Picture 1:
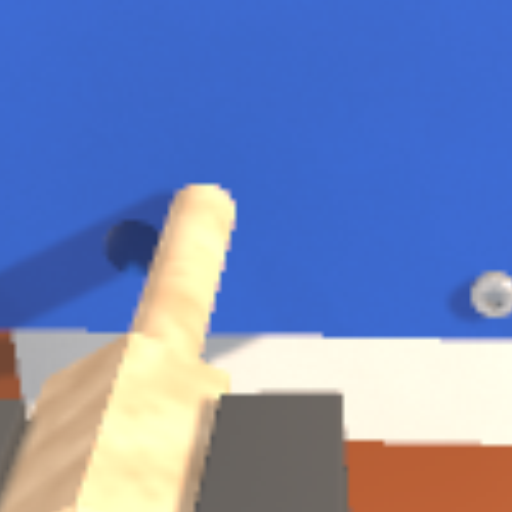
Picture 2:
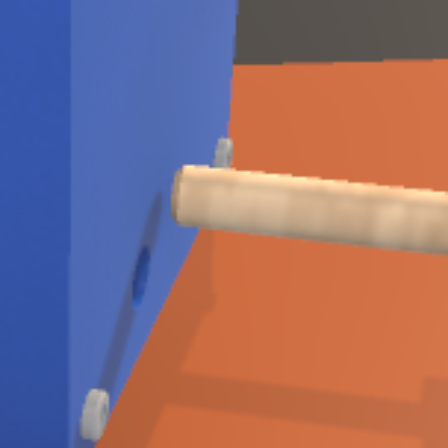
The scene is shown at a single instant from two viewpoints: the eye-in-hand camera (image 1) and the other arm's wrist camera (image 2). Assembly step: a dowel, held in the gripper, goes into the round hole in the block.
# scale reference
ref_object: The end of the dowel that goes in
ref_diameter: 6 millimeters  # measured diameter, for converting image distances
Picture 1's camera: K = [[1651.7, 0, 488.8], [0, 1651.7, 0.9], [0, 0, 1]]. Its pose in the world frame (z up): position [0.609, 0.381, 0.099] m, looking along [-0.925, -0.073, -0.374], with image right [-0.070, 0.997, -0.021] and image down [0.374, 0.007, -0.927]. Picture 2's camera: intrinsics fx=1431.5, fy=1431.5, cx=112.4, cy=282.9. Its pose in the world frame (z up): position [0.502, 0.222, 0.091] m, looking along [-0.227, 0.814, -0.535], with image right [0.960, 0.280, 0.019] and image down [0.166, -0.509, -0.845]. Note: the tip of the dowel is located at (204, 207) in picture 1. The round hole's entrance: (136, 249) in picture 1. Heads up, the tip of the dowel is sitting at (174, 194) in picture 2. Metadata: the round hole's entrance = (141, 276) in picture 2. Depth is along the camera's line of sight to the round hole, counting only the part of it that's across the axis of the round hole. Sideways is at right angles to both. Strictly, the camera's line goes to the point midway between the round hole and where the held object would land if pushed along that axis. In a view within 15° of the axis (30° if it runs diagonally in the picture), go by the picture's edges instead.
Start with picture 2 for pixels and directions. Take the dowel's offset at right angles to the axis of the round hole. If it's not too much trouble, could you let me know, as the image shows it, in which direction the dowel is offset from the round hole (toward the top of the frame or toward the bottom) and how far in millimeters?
Toward the top of the frame, 8.5 mm
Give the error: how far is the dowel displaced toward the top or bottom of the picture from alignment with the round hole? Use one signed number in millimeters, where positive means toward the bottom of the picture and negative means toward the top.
-8.5 mm
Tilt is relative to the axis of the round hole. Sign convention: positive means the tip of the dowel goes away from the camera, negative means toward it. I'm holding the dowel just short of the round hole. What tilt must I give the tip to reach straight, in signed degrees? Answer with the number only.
4
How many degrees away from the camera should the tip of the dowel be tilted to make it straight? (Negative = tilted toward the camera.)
4°
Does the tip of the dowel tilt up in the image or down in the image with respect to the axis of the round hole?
Down
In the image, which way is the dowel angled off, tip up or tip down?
Tip down
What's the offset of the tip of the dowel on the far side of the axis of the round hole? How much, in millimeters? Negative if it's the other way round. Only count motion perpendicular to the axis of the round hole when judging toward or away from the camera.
3.6
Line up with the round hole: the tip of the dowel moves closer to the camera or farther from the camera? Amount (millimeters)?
Closer, 3.6 mm
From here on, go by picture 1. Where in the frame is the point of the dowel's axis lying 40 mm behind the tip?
(126, 478)
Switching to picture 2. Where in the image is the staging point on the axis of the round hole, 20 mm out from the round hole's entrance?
(347, 312)
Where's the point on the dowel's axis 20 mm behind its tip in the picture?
(379, 216)
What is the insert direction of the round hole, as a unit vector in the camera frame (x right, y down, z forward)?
[-0.96, -0.17, 0.23]
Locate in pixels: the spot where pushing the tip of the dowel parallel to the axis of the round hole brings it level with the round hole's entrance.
(162, 192)
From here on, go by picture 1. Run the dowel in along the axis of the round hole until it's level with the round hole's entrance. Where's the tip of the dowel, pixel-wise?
(207, 201)
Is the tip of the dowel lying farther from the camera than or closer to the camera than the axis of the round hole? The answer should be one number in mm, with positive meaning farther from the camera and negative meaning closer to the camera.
-8.3
